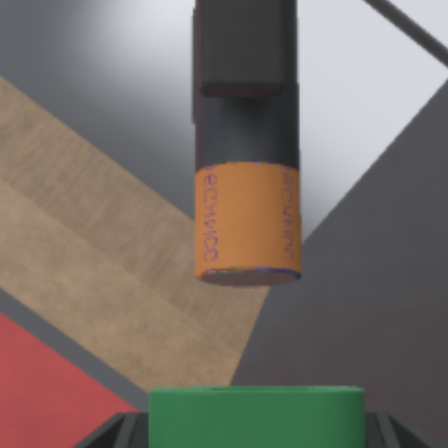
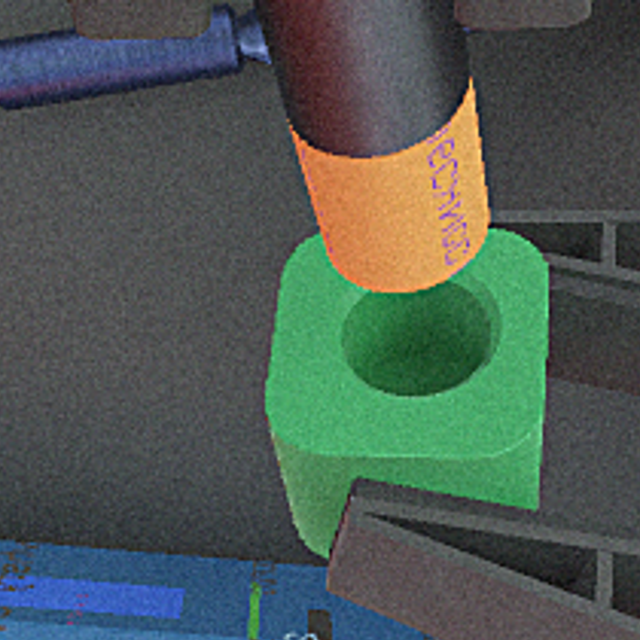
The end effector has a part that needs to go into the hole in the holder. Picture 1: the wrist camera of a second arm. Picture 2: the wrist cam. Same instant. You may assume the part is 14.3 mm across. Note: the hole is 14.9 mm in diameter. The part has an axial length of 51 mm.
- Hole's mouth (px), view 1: (264, 388)
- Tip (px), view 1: (248, 279)
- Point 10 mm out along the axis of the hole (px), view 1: (264, 313)
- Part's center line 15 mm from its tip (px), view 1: (247, 170)
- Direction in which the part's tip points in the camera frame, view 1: [0.01, 0.99, -0.16]
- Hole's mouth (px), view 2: (415, 327)
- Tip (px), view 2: (406, 229)
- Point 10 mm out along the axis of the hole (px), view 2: (409, 251)
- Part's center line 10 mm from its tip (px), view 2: (386, 134)
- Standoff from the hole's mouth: 14.6 mm
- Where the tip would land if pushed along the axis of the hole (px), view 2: (415, 344)
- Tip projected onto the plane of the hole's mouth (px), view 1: (249, 388)

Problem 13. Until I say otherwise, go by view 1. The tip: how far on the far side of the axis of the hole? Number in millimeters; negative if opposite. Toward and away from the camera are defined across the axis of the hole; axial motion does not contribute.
-0.2

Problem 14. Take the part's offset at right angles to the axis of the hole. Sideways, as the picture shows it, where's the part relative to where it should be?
Too far left

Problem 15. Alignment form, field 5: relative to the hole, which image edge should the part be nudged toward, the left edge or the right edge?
Right edge

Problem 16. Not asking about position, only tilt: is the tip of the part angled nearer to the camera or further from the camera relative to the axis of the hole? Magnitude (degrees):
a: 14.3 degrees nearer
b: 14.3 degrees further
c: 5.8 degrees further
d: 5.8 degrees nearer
d

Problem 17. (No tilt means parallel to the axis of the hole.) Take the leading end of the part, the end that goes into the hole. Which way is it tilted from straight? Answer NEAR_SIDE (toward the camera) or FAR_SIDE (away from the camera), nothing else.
NEAR_SIDE
